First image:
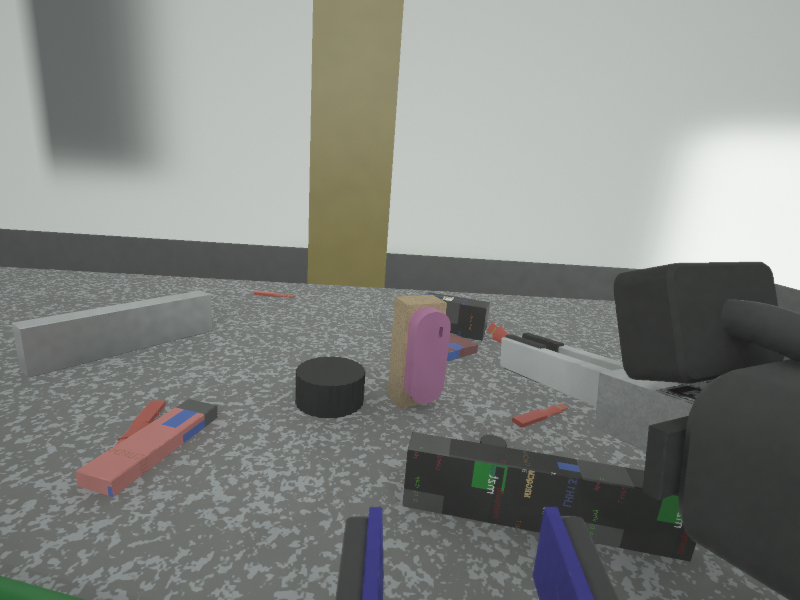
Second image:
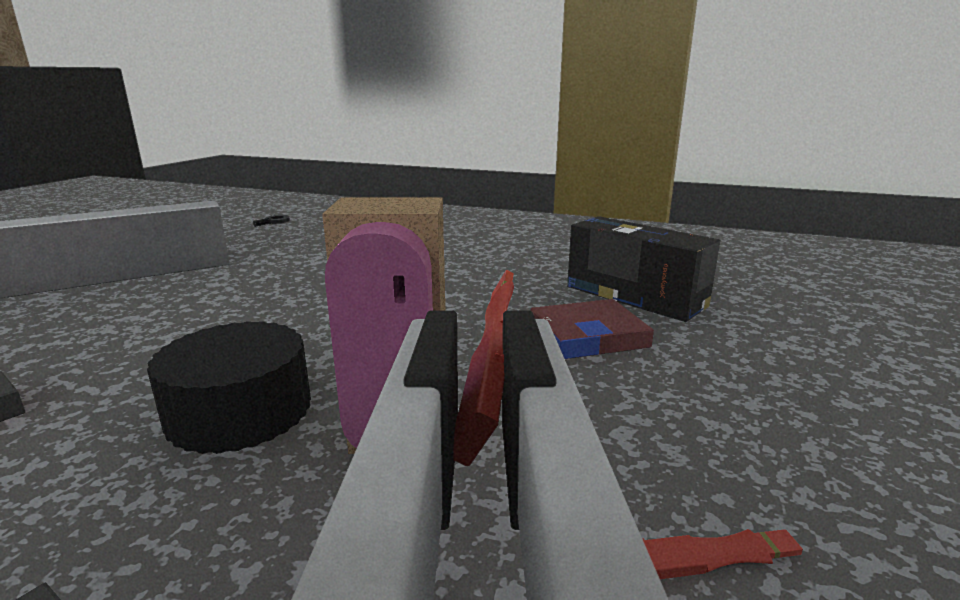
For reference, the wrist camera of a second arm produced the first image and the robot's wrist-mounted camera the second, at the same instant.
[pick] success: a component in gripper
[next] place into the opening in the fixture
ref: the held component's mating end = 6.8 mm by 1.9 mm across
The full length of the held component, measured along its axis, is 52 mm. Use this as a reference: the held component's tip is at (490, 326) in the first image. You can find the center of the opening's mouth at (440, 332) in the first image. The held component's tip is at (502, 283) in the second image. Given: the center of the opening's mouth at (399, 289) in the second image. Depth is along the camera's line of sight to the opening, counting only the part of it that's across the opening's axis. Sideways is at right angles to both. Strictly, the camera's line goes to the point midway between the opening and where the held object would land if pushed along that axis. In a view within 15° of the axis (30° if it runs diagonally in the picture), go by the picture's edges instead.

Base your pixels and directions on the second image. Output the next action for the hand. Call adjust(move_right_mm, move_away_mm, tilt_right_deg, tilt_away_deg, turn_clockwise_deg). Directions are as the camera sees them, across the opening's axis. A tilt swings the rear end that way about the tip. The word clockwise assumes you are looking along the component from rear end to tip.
adjust(-24.0, 12.8, 6, -5, -28)
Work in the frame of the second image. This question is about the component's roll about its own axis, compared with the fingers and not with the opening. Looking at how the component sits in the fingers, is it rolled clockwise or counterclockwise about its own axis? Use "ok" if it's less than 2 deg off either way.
clockwise
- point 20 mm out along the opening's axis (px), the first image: (456, 343)
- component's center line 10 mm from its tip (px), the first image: (497, 333)
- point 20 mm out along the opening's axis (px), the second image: (387, 321)
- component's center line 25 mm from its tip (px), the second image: (491, 340)
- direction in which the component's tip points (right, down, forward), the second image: [0.12, -0.44, 0.89]
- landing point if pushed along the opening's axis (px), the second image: (500, 257)
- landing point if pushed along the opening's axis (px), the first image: (474, 317)
